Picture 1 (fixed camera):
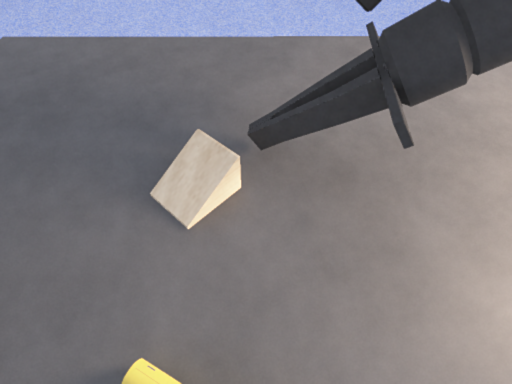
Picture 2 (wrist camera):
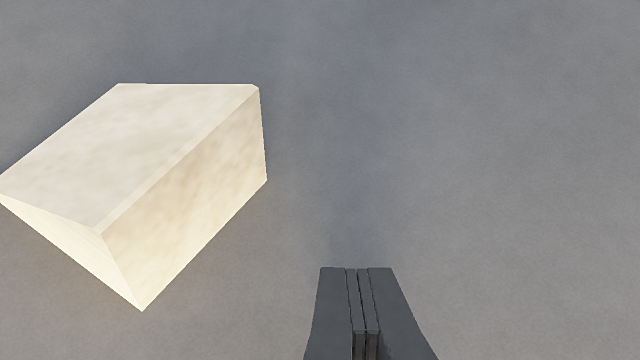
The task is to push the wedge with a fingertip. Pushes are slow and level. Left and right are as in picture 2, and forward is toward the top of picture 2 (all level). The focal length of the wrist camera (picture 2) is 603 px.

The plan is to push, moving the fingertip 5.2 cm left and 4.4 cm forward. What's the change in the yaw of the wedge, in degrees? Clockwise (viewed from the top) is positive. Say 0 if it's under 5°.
-27
